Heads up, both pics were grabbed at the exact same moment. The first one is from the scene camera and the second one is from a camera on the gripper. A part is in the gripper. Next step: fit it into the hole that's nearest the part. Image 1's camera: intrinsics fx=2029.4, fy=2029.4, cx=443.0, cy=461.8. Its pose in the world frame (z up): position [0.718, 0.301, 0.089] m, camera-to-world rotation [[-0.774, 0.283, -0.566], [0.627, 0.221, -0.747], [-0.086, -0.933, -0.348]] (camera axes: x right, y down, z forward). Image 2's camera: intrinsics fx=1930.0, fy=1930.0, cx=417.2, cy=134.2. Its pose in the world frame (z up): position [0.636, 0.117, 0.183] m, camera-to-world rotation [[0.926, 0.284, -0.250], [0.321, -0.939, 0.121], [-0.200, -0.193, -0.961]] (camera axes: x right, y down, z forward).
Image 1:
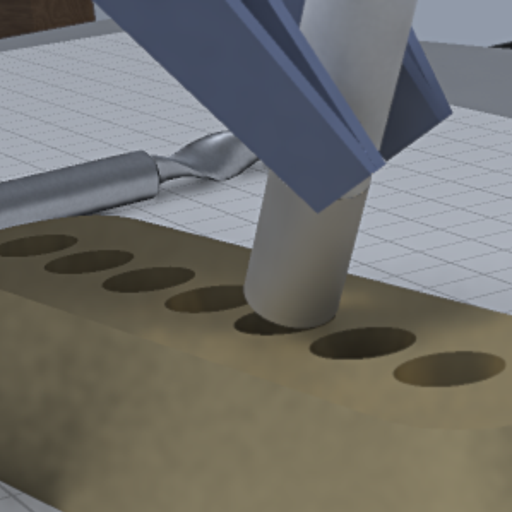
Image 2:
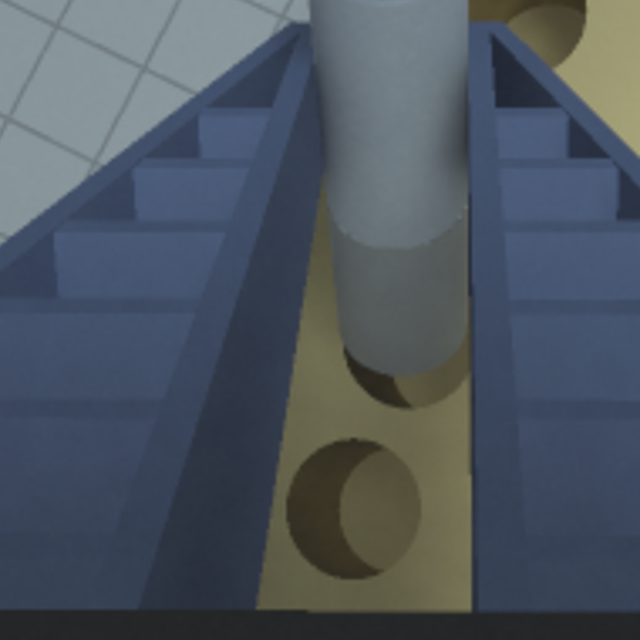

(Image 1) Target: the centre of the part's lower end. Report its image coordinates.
[290, 298]

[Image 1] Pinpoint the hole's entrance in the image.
[284, 319]

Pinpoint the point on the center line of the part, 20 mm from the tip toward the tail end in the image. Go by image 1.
[326, 150]

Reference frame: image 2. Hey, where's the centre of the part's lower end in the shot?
[402, 323]

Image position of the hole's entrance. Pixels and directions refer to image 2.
[409, 340]

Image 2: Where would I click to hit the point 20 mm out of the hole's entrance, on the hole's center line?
[353, 314]

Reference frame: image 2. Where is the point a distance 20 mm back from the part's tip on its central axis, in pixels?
[396, 172]

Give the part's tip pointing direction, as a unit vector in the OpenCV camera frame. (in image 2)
[0.02, 0.63, 0.78]

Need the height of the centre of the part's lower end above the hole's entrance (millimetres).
2.5 mm

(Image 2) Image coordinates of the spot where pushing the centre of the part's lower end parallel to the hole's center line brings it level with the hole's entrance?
[409, 326]

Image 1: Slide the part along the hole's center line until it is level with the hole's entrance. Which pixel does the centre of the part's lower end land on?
[293, 320]

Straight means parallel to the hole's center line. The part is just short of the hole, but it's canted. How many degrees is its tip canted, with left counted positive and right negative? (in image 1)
+15°

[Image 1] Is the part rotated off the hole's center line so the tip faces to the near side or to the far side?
Far side

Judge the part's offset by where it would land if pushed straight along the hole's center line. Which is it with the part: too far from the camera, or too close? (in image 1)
Too close to the camera, 0.6 mm.

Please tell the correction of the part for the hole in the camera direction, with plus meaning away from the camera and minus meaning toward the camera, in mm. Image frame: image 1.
+0.6 mm
